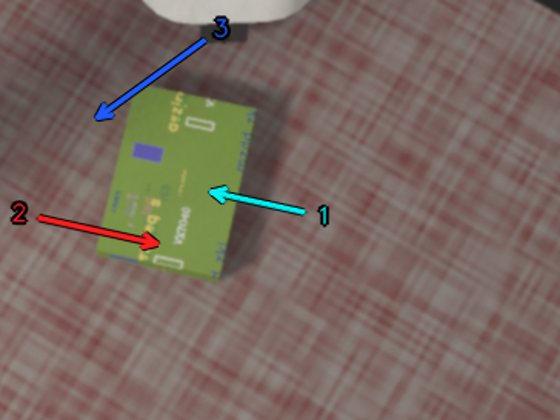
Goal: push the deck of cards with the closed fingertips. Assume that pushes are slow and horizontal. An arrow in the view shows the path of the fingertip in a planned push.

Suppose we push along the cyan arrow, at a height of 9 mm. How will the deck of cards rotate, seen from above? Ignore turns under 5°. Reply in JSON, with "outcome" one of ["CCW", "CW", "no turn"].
{"outcome": "no turn"}

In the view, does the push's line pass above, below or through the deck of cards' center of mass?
Through it

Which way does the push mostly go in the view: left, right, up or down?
left

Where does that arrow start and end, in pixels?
From (303, 211) to (212, 192)
